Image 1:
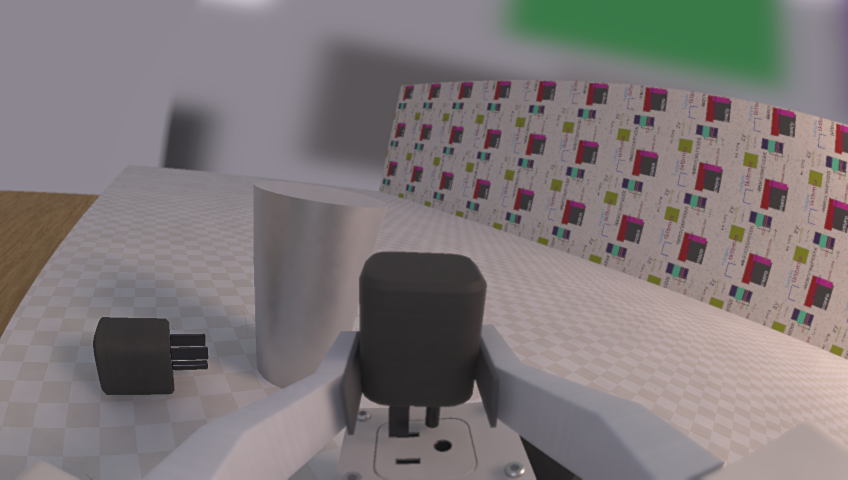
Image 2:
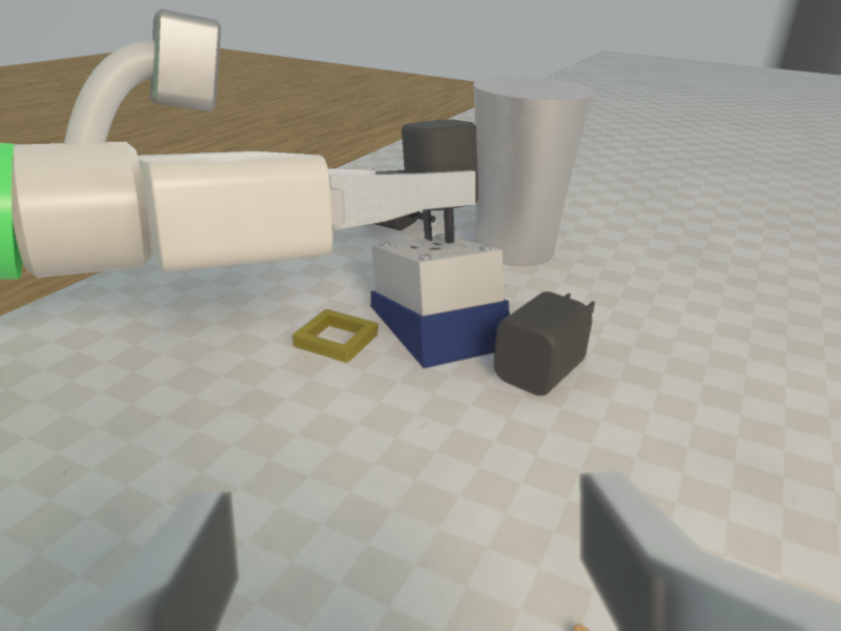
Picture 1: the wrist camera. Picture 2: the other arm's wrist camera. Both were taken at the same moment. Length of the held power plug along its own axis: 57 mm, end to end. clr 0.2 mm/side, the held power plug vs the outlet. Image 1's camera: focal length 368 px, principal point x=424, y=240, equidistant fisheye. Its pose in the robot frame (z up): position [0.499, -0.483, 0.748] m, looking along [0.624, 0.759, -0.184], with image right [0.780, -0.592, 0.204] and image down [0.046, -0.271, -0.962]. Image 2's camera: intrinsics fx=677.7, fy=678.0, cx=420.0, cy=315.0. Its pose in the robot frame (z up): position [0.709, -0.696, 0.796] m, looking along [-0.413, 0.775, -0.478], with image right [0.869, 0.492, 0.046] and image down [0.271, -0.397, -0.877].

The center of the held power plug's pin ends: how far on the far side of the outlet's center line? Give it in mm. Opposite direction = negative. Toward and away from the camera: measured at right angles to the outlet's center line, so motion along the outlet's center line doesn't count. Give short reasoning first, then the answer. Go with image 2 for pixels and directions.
Image 2: tip at x=444, y=240, outlet at x=429, y=247
Image 1: tip at x=414, y=424, outlet at x=424, y=446
Let g be the gap along the axis, d the offset away from image 2's camera, and s the offset to the right in image 2
s ≈ 7.3 mm
In image 2 it looks 3.0 mm out along the axis: 0.98 g + 0.18 d = 3.0
In image 1 it looks -2.9 mm across the axis (right is positive): -0.9 d + 0.44 s = -2.9
Solving: g = 1.8 mm, d = 6.8 mm
So: 6.8
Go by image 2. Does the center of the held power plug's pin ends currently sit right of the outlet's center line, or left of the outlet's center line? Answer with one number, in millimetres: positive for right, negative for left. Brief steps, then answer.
Tip at x=444, y=240, outlet at x=429, y=247
Gap along the axis ≈ 1.9 mm
Pushed straight in, it lands at x=444, y=243
Its miss has a component of 14.8 px right
Scale that way ≈ 2.02 px/mm
Offset = 14.8 / 2.02 = 7.3 mm
So: 7.3
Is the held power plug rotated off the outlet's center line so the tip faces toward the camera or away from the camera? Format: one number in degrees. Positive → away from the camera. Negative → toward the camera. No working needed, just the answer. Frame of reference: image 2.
6
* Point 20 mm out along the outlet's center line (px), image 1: x=421, y=398
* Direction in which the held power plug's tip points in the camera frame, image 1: [-0.05, 0.97, 0.24]
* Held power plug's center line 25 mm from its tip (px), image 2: x=441, y=190
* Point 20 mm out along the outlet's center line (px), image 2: x=427, y=206
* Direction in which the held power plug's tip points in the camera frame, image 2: [0.07, 0.93, 0.37]
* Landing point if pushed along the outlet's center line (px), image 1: x=414, y=428
